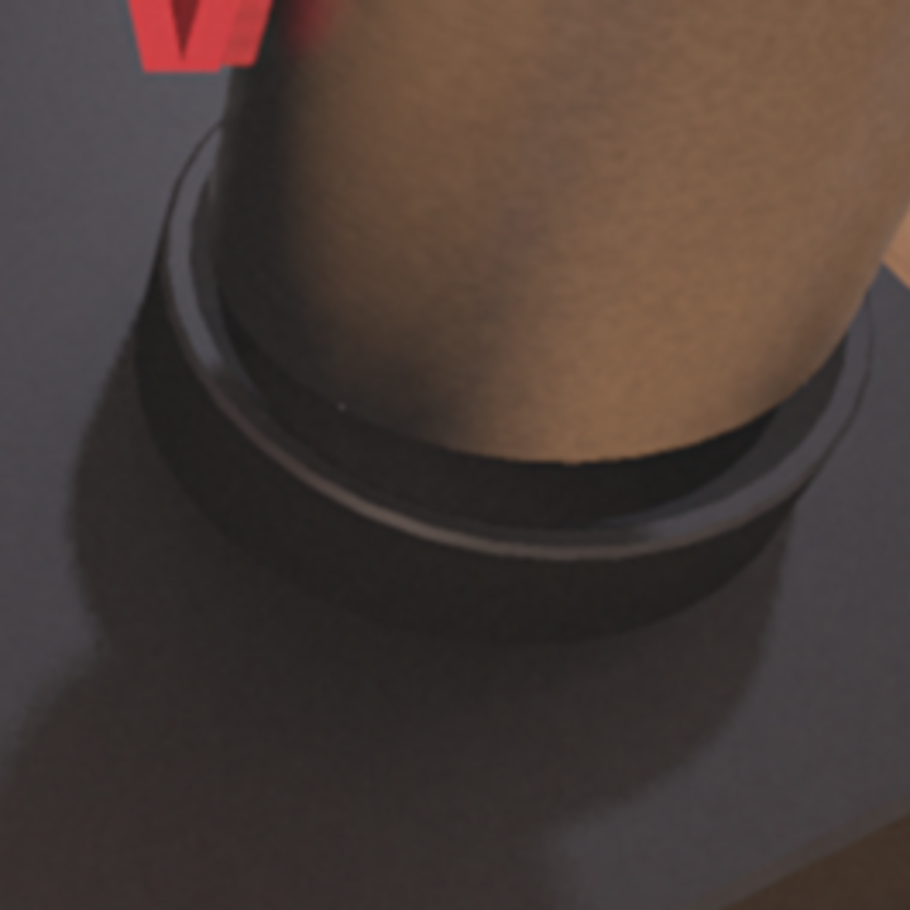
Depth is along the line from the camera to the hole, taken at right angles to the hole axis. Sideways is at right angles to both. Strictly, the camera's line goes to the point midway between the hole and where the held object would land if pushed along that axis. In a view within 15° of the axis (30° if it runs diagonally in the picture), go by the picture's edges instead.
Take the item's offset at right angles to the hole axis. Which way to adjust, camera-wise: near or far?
Far.

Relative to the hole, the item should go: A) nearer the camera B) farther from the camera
B

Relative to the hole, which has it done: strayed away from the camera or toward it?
toward

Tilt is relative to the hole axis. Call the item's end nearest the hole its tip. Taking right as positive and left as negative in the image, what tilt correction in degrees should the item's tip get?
-5.4°

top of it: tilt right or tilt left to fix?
right

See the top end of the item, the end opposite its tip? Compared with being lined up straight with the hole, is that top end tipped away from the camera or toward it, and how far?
Away from the camera, 1.6 degrees.
